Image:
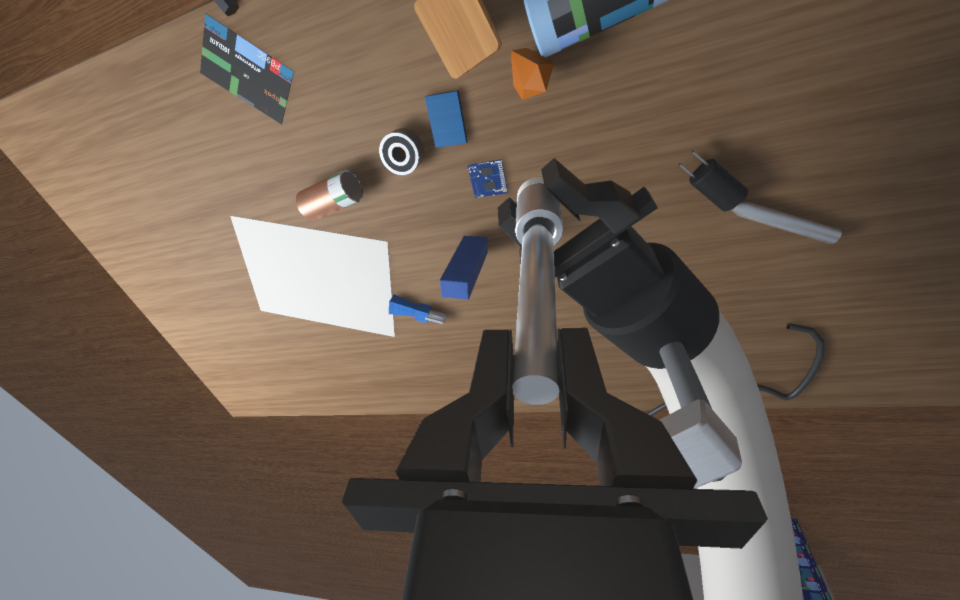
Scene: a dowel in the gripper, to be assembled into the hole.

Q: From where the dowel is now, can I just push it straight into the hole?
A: No. Shift the dowel 0.7 mm right and 1.6 mm away from the camera. Then push it straight in.

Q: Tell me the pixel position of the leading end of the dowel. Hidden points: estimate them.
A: (537, 231)

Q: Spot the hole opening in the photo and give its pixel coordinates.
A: (539, 231)

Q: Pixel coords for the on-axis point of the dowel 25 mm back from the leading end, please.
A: (537, 262)

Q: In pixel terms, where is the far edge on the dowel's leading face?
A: (538, 239)

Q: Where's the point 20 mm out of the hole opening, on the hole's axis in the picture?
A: (540, 255)

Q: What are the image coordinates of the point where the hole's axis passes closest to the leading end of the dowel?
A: (539, 234)

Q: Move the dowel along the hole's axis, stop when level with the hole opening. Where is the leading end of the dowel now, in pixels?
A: (537, 228)

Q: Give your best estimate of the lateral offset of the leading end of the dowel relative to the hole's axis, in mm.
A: 1.8 mm
